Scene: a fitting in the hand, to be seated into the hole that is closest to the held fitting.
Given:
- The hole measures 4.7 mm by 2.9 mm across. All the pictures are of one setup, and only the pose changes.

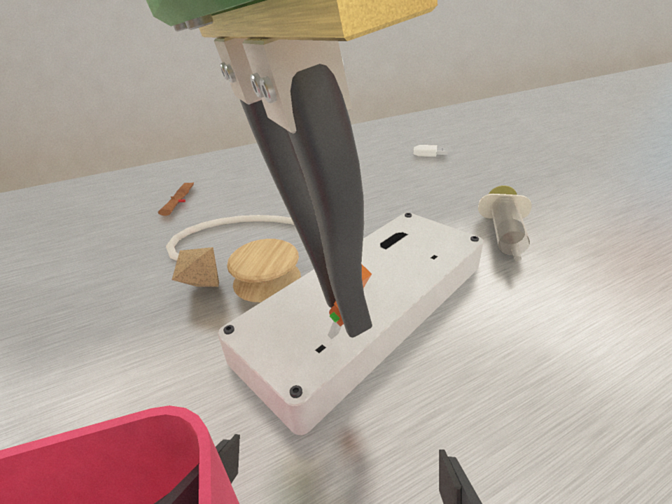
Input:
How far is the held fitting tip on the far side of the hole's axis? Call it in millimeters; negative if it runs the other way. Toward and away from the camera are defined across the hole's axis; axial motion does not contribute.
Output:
1.6
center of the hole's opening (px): [320, 348]

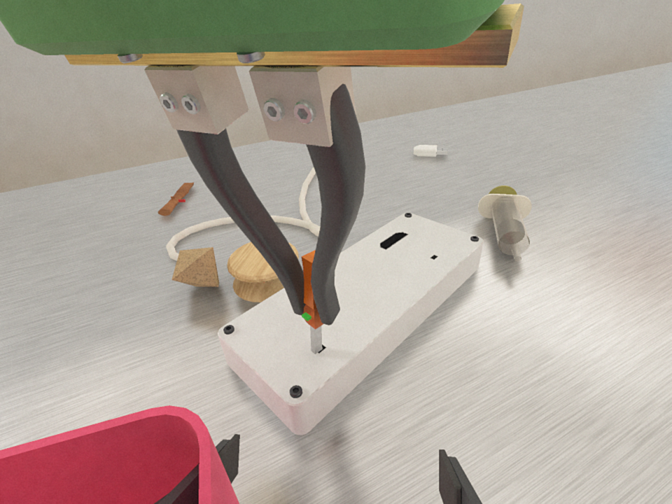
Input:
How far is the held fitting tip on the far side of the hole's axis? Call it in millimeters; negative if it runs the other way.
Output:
-1.1
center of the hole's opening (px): [320, 348]

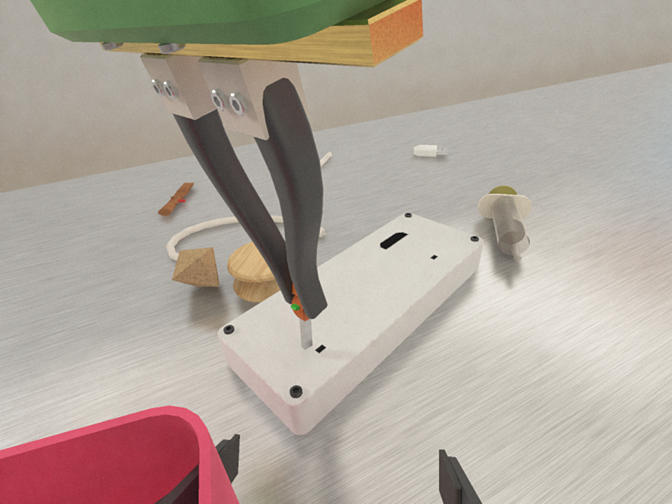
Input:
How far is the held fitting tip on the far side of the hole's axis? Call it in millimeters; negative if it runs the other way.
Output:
-0.2
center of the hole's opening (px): [320, 348]
